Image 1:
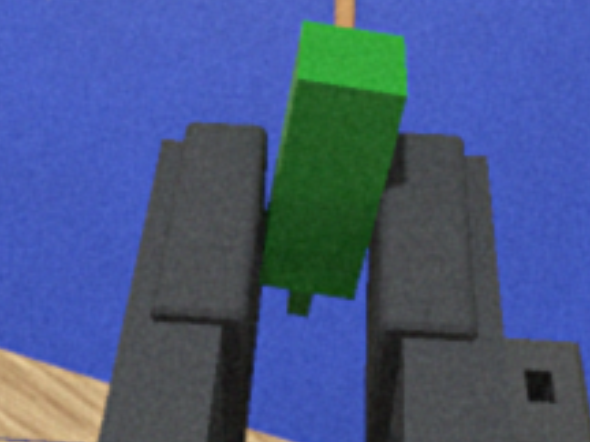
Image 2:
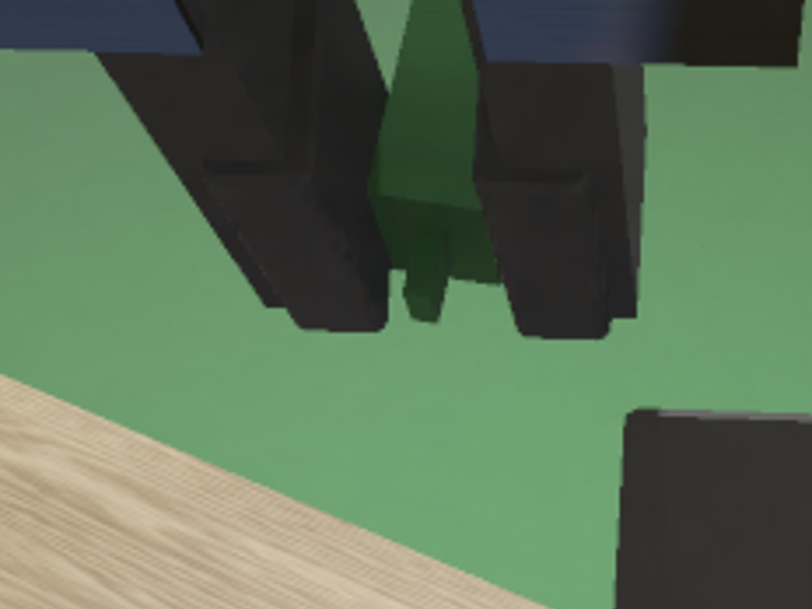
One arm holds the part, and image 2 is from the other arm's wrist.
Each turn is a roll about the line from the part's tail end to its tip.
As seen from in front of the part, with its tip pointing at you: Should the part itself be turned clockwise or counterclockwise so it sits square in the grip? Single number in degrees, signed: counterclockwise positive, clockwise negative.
0

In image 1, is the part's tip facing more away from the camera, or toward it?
away
